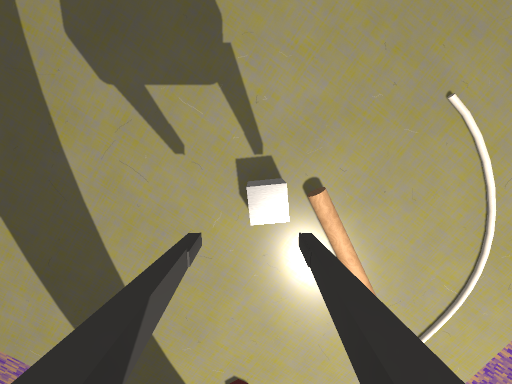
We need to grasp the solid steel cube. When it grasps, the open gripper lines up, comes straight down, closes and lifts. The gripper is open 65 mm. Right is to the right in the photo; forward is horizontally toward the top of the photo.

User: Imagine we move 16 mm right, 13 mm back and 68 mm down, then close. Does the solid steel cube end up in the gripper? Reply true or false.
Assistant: false

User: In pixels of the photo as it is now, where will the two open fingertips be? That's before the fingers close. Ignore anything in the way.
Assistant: [235, 223] and [300, 223]

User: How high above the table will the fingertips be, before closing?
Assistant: 21 mm
